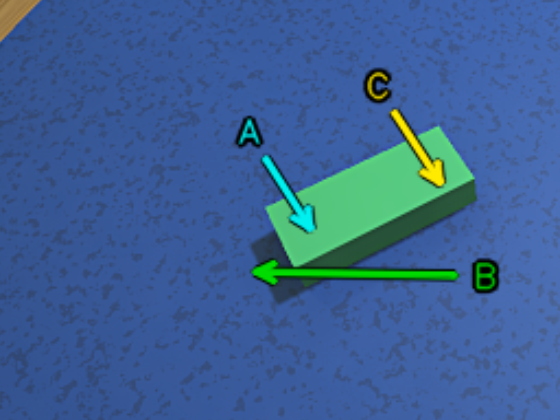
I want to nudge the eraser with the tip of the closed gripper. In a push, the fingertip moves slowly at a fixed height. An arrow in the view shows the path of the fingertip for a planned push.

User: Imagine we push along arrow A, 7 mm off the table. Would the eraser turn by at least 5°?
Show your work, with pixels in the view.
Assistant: The push goes from (265, 159) to (310, 227).
In the view, it goes mostly down.
The center of mass is at (374, 203).
The push's line passes left of the center of mass.
Pushing down, left of the center of mass, turns it counterclockwise.
Answer: Yes.
